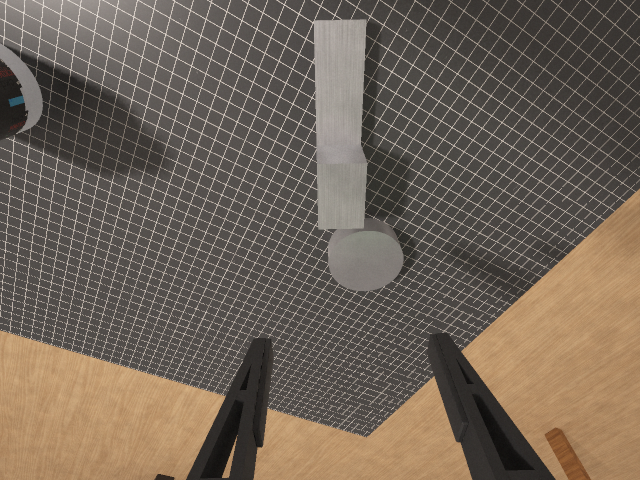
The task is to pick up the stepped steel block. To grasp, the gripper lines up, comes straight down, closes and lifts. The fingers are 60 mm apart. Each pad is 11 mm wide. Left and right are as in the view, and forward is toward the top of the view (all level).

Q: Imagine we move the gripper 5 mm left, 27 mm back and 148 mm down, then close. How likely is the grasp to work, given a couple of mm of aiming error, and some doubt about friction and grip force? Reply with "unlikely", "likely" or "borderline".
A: unlikely
